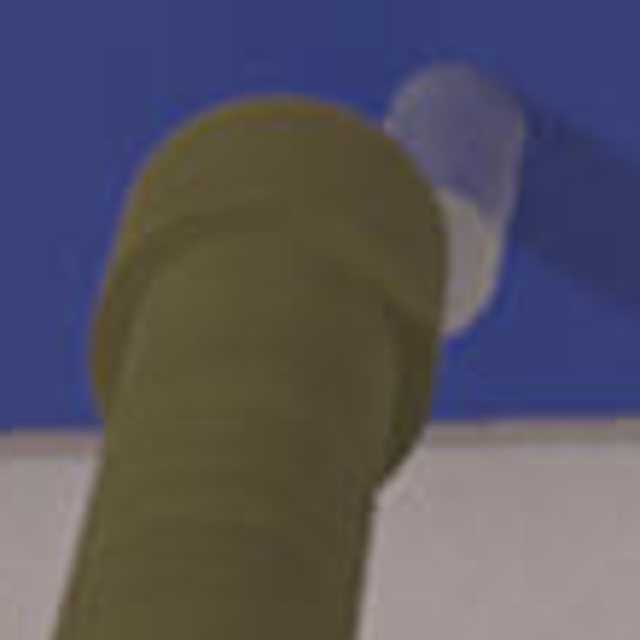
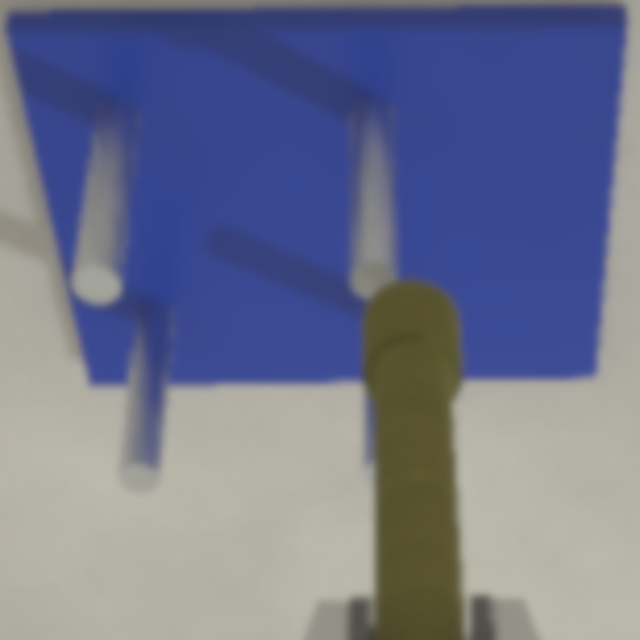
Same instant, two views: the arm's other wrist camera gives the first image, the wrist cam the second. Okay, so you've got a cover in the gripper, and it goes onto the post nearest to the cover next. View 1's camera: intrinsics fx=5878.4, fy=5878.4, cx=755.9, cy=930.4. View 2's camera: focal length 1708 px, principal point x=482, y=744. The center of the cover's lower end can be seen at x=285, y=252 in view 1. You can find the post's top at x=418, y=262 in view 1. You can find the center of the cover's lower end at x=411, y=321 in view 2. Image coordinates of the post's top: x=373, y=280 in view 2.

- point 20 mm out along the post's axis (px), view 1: x=390, y=363
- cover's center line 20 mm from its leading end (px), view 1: x=243, y=458
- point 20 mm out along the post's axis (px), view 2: x=374, y=400
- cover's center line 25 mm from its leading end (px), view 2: x=414, y=448
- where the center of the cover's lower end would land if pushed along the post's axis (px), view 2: x=410, y=289
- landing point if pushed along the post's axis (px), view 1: x=296, y=227
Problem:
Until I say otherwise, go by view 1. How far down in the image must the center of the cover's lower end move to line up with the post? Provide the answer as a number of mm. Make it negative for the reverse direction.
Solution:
1
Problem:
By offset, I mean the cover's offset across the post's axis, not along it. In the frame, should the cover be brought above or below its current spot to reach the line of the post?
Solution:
Below
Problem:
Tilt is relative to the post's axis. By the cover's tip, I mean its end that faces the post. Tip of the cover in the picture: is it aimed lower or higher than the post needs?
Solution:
higher
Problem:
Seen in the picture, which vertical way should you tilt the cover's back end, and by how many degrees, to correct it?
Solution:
Up, 10°
